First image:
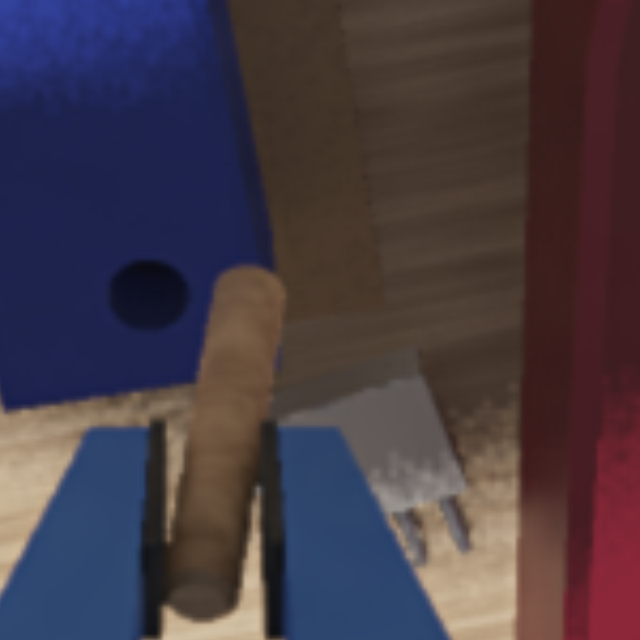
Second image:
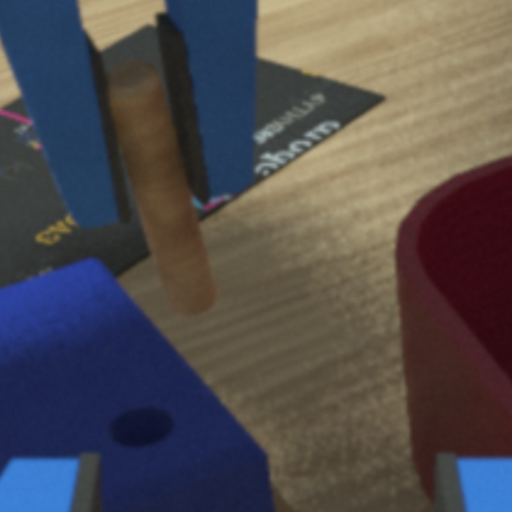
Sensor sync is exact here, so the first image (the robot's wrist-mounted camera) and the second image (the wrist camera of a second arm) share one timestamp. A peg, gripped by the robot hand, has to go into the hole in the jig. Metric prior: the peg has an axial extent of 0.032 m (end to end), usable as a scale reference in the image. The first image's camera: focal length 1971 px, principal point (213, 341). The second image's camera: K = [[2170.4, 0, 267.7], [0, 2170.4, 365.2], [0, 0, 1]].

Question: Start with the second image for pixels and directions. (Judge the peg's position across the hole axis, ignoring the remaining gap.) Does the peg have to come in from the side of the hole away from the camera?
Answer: Yes

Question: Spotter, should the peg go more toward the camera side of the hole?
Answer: Yes

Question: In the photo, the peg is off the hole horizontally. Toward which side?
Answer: The right side

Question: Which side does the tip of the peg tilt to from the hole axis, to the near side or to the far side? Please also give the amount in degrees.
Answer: Far side, 14 degrees

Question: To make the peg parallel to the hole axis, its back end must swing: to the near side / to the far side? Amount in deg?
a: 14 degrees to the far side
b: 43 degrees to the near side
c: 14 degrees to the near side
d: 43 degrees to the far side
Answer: a

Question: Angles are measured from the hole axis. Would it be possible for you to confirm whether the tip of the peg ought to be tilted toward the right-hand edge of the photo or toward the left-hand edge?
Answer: It ought to be tilted toward the left-hand edge.

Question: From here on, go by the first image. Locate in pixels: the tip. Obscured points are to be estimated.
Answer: (251, 286)

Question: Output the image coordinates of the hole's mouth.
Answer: (148, 295)

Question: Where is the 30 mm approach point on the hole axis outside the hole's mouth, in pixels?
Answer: (136, 504)

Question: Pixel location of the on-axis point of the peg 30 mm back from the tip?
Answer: (201, 581)

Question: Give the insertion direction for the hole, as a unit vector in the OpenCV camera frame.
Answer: [0.00, -0.52, 0.86]

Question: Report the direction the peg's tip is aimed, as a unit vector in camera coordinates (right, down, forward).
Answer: [0.13, -0.69, 0.72]

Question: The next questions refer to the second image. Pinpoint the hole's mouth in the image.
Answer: (141, 427)

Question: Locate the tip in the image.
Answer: (193, 301)

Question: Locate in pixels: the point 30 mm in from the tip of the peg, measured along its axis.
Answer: (133, 89)

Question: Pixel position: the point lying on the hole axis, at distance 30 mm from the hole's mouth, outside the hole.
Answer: (98, 177)

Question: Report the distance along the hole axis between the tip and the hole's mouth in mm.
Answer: 9.5 mm

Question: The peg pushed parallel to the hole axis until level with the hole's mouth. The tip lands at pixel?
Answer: (204, 376)

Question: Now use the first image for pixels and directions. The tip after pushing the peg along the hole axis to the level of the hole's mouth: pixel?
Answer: (249, 229)

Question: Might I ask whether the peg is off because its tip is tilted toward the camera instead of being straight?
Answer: Yes

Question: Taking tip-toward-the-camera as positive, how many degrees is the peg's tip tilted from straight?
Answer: 13 degrees
